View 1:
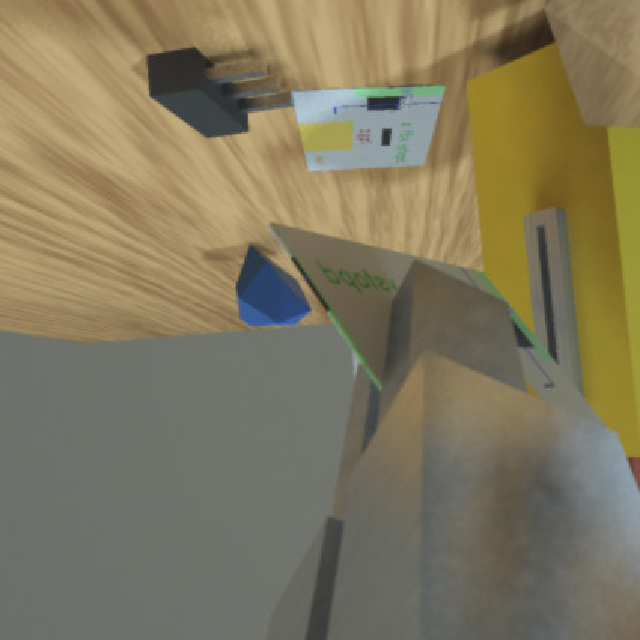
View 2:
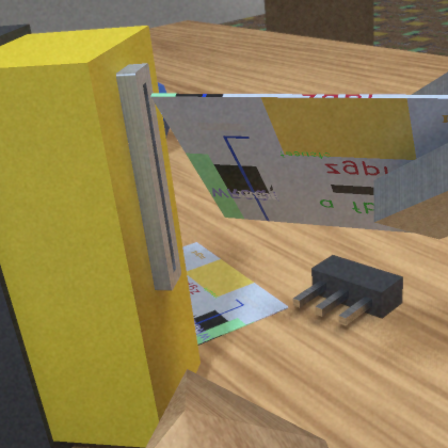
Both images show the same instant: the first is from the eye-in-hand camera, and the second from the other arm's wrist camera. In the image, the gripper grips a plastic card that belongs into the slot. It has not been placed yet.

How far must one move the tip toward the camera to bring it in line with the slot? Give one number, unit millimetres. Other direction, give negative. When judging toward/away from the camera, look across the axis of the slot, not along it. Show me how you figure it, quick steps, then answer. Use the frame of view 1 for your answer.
View 1: tip at (542, 347), slot at (549, 322)
View 2: tip at (192, 162), slot at (160, 183)
Let g be the gap along the axis, d the offset away from view 1's camera, and s the offset downward in view 1
s ≈ 6.7 mm
In view 1 it looks 1.7 mm out along the axis: 0.53 g + 0.85 d - 0.03 s = 1.7
In view 2 it looks 8.5 mm out along the axis: 0.94 g + 0.32 d - 0.08 s = 8.5
Solving: g = 11.2 mm, d = -4.8 mm
Answer: -4.8
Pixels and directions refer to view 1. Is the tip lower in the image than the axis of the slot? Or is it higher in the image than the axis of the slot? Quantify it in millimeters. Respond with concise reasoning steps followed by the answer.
Tip at (542, 347), slot at (549, 322)
Gap along the axis ≈ 11.2 mm
Pushed straight in, it lands at (564, 347)
Its miss has a component of 24.1 px down in the image
Scale that way ≈ 3.58 px/mm
Offset = 24.1 / 3.58 = 6.7 mm
Answer: 6.7 mm lower
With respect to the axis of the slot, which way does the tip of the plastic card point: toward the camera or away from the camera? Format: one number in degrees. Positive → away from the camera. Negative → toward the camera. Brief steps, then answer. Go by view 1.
Tip at (542, 347)
50 mm back along its center line: (454, 345)
If it were straight, that would be at (414, 349)
The difference has a component of 36.5 px toward the camera
At about 3.62 px/mm, that's 36.5 / 3.62 = 10.1 mm
Its tail end leans asin(10.1 / 50) = 12° that way, so its tip points away from the camera
Answer: 12
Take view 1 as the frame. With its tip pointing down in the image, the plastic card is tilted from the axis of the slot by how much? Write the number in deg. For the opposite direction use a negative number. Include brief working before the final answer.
Tip at (542, 347)
50 mm back along its center line: (454, 345)
If it were straight, that would be at (414, 349)
The difference has a component of 5.0 px up in the image
At about 4.79 px/mm, that's 5.0 / 4.79 = 1.0 mm
Its tail end leans asin(1.0 / 50) = 1° that way, so its tip points down in the image
Answer: 1
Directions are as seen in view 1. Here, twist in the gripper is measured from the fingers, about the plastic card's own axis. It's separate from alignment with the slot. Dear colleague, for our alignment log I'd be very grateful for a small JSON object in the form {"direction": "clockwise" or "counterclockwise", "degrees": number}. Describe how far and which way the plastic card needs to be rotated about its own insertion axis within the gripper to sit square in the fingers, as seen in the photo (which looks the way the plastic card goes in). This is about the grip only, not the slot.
{"direction": "counterclockwise", "degrees": 12}
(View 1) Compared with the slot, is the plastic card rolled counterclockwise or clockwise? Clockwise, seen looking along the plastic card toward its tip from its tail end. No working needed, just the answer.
counterclockwise
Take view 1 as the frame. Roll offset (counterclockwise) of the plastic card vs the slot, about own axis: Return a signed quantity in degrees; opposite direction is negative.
34
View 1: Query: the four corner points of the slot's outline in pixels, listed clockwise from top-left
(536, 226), (544, 224), (563, 422), (555, 422)
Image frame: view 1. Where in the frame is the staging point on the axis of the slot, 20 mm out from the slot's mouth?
(508, 321)
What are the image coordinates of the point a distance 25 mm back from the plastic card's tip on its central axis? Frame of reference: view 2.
(279, 167)
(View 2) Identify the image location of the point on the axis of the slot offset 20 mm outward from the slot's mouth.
(229, 182)
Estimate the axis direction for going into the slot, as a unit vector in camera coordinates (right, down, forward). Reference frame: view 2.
[-0.97, -0.02, 0.23]
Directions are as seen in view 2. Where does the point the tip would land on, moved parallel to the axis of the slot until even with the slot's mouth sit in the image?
(152, 163)
